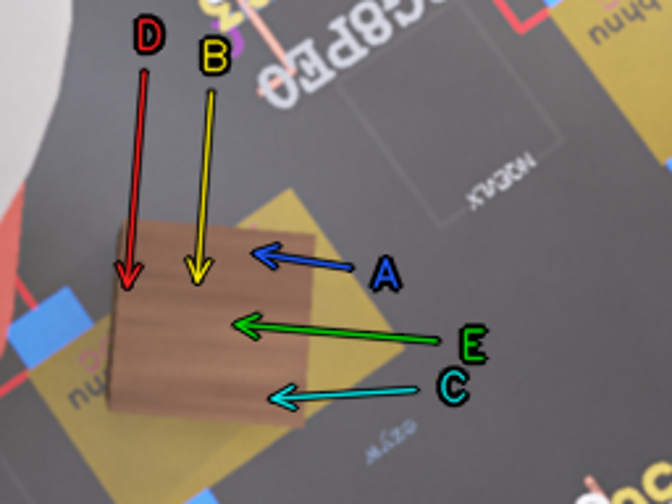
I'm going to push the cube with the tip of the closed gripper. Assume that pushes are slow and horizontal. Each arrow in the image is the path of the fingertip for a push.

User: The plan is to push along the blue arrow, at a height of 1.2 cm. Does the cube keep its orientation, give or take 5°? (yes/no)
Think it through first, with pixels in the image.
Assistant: The push goes from (350, 267) to (255, 253).
In the image, it goes mostly left.
The center of mass is at (200, 322). Projected to the push's height, it's at (195, 322).
The push's line passes above the center of mass.
Pushing left, above the center of mass, turns it counterclockwise.
Answer: no
